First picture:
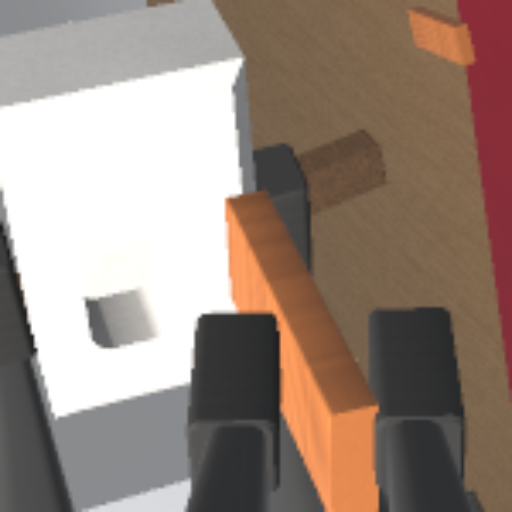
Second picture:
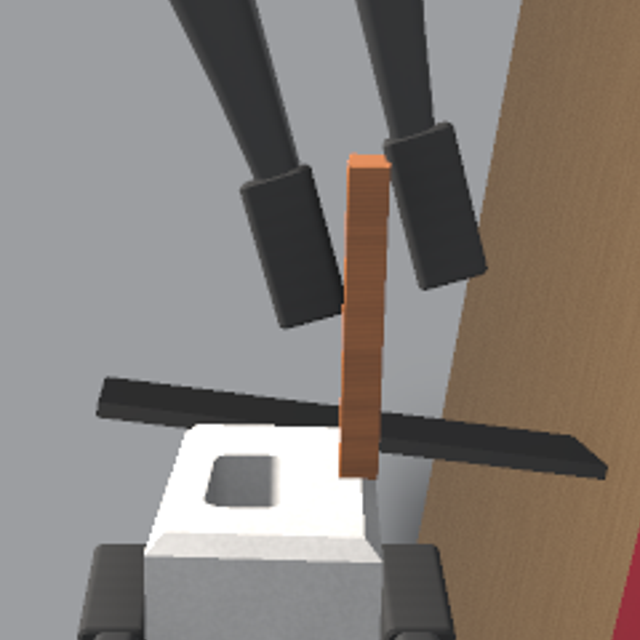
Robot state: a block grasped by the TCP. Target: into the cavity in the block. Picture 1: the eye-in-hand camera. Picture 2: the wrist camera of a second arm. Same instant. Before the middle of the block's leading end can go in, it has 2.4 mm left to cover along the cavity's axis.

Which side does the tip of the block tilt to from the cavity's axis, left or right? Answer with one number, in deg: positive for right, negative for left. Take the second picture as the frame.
0.3
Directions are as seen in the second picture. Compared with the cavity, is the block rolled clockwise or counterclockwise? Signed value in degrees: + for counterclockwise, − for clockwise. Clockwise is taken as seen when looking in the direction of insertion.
-2.0
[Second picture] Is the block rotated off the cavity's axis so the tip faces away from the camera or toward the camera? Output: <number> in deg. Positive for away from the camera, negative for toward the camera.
-0.3
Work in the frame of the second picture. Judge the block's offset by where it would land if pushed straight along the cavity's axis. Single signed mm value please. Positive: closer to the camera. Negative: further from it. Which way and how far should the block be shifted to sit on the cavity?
2.6
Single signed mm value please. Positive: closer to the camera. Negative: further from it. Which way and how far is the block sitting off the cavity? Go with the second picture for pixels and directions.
-2.6
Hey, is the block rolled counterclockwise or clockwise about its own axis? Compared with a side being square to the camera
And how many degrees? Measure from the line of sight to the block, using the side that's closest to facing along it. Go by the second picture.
0.2° clockwise
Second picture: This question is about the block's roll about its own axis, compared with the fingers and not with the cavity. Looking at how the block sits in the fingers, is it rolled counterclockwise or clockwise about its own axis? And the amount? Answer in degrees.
0.4° clockwise
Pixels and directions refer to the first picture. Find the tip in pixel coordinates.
(248, 245)
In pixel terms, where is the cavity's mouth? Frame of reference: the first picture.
(124, 280)
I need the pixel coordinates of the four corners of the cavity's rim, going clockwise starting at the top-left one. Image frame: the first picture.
(70, 222), (156, 203), (174, 334), (93, 353)
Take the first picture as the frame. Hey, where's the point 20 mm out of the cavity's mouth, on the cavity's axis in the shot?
(162, 383)
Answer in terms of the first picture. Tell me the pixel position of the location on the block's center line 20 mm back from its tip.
(296, 344)
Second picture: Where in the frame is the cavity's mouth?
(246, 479)
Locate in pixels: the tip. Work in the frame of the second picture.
(358, 459)
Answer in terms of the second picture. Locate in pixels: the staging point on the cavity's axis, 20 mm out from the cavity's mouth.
(247, 339)
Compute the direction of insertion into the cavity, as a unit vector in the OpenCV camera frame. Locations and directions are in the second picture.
[-0.01, 0.93, 0.37]
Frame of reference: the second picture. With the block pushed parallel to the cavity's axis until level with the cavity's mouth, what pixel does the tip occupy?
(358, 475)
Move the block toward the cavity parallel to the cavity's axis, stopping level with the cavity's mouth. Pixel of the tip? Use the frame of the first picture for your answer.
(243, 234)
